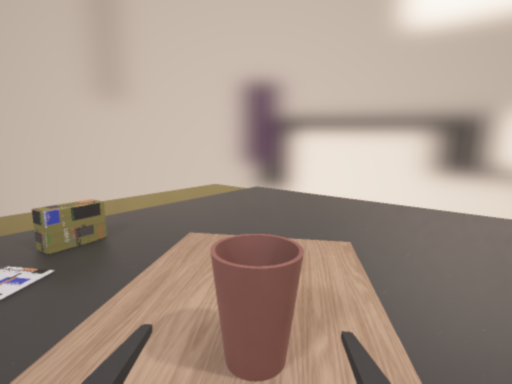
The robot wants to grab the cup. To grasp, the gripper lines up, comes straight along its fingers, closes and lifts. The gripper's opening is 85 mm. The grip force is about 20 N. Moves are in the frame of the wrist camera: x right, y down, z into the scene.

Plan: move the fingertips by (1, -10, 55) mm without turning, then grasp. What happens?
The fingers miss it, and close on air.

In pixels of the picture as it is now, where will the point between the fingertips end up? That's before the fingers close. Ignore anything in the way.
(249, 274)

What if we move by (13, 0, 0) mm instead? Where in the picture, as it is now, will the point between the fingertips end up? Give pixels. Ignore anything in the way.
(274, 331)
